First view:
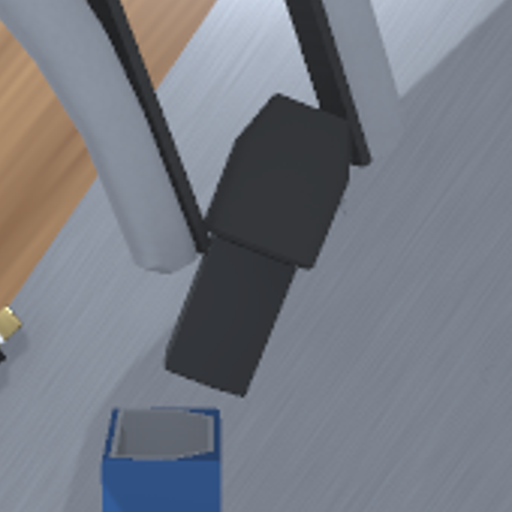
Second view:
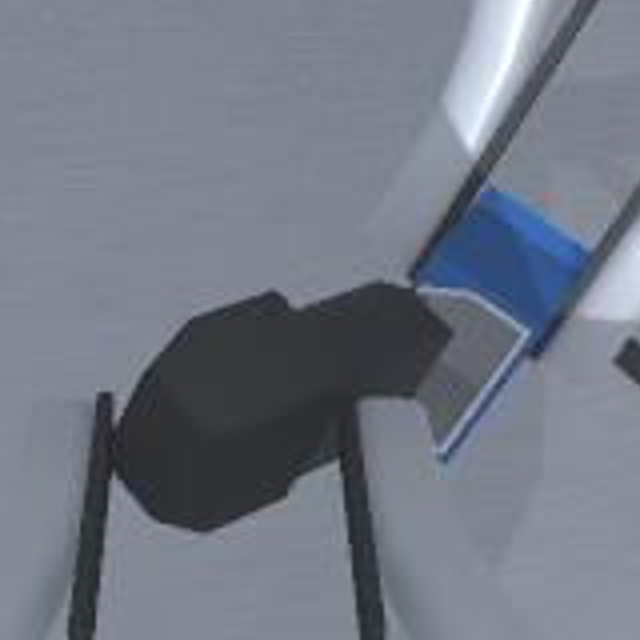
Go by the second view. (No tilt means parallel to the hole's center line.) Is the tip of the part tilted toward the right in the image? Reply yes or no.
yes

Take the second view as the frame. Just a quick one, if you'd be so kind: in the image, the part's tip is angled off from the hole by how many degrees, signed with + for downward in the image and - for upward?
+2°

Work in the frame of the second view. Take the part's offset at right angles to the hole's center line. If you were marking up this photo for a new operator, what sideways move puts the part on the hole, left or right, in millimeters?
Right, 3 mm

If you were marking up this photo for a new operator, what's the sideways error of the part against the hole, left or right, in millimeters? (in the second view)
Left, 3 mm

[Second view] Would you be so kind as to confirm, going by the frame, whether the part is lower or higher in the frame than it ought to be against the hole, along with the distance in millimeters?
Higher, 4 mm
